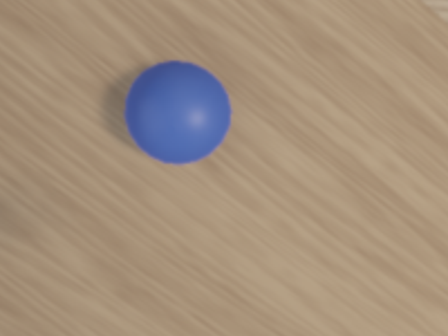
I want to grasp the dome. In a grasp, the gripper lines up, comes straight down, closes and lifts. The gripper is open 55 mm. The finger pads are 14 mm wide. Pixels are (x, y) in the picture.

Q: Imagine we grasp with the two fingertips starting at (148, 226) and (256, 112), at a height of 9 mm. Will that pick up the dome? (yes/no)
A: no
